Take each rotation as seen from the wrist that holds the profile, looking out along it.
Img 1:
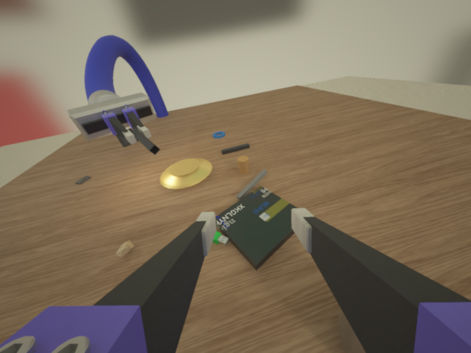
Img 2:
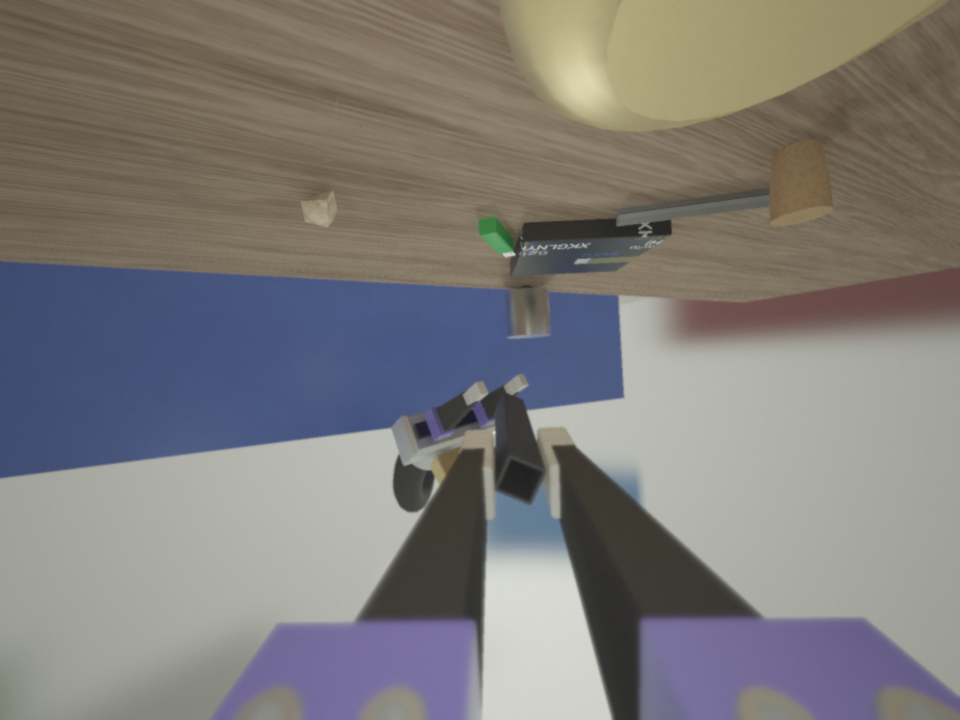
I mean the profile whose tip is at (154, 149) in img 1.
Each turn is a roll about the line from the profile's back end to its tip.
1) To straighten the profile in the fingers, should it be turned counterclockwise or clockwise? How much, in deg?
counterclockwise, 26°
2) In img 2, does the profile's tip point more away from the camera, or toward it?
away
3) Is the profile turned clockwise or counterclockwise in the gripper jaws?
clockwise
